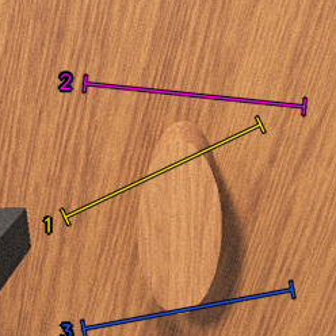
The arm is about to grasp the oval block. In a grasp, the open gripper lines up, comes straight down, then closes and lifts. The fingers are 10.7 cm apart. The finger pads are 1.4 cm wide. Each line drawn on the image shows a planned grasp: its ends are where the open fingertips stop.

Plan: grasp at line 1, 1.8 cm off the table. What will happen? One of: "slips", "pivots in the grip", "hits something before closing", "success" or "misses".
success
